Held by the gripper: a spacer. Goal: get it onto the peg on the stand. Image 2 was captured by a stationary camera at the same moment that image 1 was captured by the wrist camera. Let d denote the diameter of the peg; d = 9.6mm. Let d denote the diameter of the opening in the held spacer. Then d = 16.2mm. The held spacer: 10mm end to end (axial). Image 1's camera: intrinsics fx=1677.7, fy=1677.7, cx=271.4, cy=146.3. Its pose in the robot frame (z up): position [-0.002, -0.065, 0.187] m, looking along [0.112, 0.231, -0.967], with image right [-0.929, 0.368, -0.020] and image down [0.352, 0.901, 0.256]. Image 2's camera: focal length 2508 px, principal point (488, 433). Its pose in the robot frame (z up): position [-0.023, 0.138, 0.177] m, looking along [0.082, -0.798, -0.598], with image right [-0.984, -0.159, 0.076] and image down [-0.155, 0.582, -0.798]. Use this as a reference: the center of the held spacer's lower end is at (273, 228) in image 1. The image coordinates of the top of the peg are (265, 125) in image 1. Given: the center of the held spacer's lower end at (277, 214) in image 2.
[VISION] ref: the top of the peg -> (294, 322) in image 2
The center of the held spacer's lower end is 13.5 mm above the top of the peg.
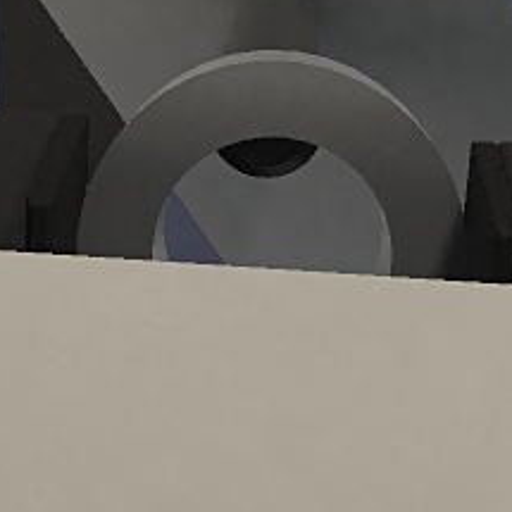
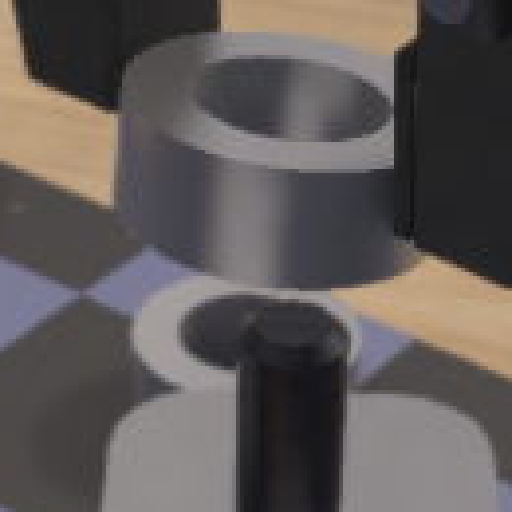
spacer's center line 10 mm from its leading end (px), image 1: (272, 254)
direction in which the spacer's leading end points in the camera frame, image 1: [0.01, -0.13, 0.99]
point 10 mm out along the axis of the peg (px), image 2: (298, 223)
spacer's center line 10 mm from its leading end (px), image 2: (290, 100)
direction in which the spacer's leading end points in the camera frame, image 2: [-0.15, 0.85, 0.50]
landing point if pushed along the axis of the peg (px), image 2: (272, 350)
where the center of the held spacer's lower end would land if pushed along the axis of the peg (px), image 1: (276, 178)
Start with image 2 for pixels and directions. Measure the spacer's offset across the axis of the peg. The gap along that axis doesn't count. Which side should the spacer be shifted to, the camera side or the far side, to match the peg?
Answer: The far side, 4.2 mm.
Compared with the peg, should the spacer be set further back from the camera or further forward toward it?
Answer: Further back
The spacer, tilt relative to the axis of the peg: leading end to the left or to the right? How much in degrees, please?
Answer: left, 5°
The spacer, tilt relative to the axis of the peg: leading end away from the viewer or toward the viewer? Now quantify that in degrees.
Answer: toward, 6°
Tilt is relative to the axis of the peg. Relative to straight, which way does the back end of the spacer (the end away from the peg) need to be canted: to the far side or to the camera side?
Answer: Camera side
